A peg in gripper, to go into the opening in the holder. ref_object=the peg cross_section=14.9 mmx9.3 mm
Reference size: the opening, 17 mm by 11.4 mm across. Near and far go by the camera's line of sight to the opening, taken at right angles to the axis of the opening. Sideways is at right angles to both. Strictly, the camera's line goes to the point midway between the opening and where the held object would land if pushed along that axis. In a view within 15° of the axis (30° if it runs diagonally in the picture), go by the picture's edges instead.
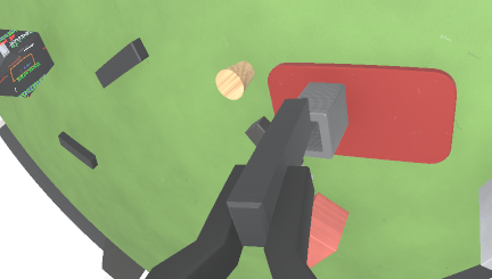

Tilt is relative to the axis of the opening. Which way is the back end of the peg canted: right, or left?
It's canted right.

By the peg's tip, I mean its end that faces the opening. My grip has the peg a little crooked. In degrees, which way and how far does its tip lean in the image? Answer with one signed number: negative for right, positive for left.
5°

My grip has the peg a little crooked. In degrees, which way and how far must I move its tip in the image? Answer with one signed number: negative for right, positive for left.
-5°

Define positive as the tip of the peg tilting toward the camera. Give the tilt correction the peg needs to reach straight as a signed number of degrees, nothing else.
13

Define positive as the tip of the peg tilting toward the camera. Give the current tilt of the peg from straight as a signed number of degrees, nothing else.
-13

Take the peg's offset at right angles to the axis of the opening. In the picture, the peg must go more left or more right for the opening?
More right

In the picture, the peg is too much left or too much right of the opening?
Too much left

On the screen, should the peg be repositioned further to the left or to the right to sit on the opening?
It should be repositioned further to the right.

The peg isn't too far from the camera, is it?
No, it isn't.

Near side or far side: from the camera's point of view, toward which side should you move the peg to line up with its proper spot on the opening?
Far side
